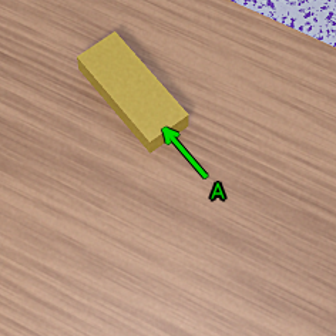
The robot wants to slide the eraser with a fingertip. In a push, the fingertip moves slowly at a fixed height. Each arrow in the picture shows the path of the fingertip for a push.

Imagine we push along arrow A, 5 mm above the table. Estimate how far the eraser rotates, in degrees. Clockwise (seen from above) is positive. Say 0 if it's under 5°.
0
